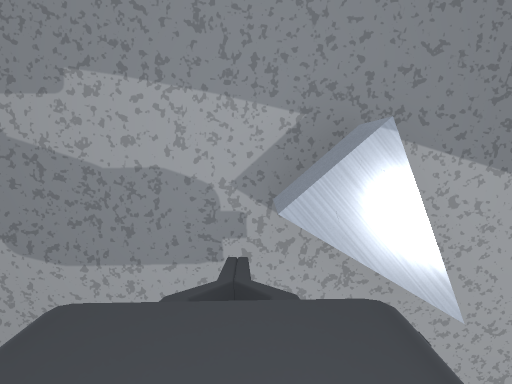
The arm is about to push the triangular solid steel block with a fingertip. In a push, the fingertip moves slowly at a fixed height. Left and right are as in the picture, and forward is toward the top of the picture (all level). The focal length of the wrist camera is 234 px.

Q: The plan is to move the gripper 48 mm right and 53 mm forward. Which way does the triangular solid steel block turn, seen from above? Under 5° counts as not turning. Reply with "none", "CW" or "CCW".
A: CW
